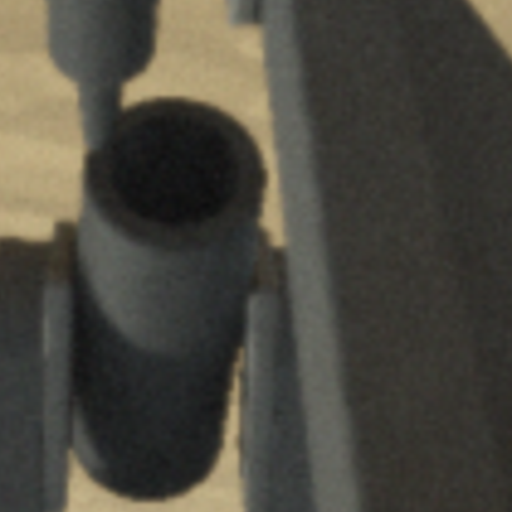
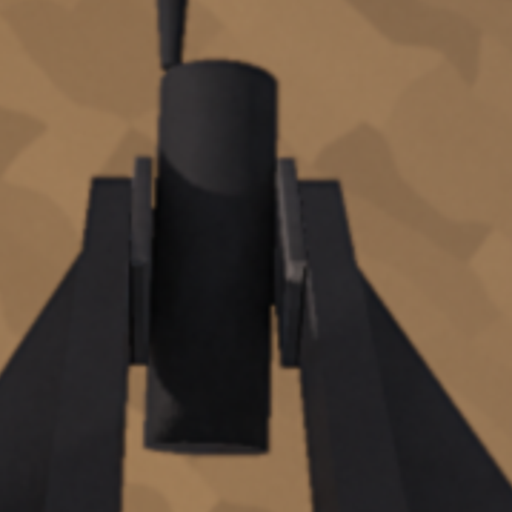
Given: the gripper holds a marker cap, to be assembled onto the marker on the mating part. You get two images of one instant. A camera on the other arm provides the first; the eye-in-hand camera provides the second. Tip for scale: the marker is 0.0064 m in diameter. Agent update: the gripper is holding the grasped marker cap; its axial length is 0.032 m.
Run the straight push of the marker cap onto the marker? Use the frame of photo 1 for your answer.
No. Move the marker cap 4 mm left and 1 mm farther from the camera. Then push it straight on.
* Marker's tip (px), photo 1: (99,136)
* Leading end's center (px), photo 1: (174,169)
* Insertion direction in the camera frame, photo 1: [-0.01, -0.68, -0.73]
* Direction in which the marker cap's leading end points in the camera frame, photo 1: [0.01, -0.66, -0.75]
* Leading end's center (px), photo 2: (219,81)
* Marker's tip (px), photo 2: (170,67)
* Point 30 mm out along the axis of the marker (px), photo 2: (163,406)
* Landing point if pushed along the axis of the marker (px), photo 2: (219,64)
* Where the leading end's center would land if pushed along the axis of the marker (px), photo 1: (176,153)
